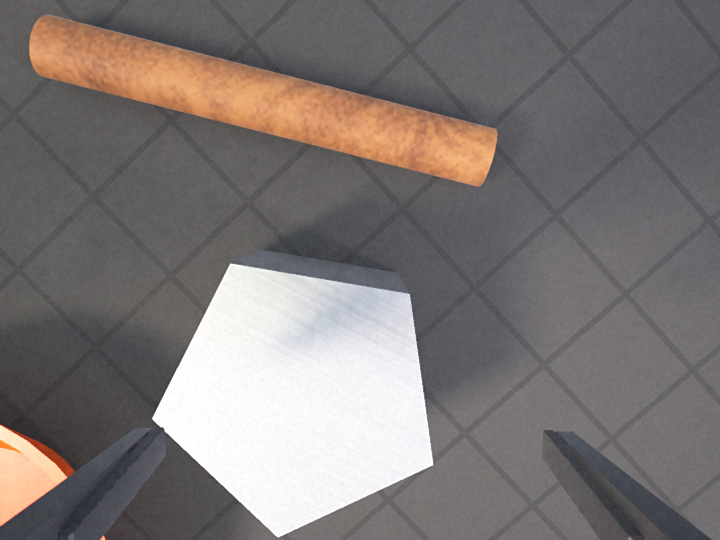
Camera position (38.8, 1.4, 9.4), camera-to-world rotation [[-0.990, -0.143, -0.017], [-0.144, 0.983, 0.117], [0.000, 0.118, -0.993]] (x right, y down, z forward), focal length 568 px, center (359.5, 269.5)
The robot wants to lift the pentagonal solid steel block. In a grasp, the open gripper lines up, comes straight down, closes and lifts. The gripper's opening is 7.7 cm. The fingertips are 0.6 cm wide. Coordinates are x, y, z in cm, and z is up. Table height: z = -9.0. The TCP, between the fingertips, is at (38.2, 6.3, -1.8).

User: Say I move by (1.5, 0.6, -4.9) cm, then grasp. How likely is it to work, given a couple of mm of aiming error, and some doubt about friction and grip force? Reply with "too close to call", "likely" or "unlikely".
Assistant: likely

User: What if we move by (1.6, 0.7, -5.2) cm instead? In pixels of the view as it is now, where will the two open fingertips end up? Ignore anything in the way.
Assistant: (168, 381) and (427, 383)

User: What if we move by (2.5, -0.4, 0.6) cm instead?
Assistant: (27, 416) and (428, 419)

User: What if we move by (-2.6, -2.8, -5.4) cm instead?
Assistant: (326, 284) and (588, 286)
